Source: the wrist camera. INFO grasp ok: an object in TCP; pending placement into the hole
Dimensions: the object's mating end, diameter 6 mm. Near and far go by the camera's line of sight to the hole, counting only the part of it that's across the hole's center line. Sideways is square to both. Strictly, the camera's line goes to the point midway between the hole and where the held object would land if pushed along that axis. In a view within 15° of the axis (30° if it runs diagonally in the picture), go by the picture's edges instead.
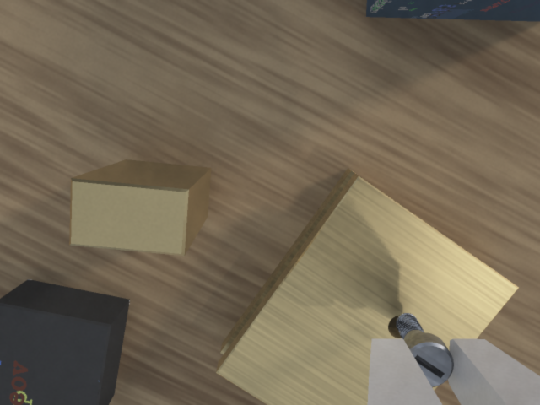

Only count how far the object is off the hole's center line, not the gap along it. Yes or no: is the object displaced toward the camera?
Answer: Yes
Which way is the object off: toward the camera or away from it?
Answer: Toward the camera, 3 mm.
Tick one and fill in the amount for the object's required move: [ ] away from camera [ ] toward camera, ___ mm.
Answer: Away from camera, 3 mm
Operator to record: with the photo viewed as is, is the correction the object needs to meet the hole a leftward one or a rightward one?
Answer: Leftward
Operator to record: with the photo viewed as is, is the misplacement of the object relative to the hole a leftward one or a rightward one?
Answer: Rightward
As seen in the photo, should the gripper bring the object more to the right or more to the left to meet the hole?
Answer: It should bring it more to the left.
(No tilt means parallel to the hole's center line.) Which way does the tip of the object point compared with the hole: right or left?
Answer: Right
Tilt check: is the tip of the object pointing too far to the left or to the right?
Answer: right
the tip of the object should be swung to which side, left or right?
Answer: left
